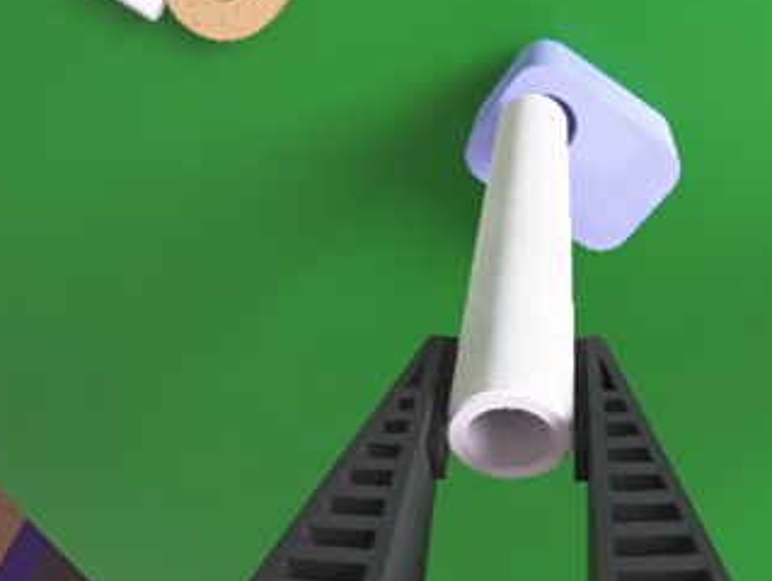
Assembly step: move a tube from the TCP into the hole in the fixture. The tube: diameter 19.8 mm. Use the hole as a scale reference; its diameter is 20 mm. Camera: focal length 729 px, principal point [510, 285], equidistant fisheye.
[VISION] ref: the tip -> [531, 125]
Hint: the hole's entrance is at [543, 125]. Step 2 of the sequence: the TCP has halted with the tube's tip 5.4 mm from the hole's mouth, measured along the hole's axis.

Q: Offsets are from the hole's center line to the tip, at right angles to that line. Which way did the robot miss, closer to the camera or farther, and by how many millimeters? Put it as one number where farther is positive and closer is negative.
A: -1.6 mm

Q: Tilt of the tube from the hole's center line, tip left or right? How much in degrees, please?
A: 1.5° left

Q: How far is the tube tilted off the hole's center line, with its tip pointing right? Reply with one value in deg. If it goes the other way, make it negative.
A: -1.5

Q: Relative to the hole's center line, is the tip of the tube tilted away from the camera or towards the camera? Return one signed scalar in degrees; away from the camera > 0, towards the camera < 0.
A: -0.6

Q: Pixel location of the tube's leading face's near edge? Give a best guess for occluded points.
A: [535, 94]

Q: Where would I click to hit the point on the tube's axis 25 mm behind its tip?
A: [529, 162]

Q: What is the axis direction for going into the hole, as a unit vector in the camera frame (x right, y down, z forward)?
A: [0.08, -0.56, 0.82]

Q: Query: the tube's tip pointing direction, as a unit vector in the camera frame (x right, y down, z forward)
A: [0.05, -0.58, 0.82]

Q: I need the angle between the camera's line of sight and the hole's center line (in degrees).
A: 21.9

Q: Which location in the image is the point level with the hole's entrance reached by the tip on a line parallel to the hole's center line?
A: [532, 119]

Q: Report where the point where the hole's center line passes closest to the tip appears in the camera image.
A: [542, 132]
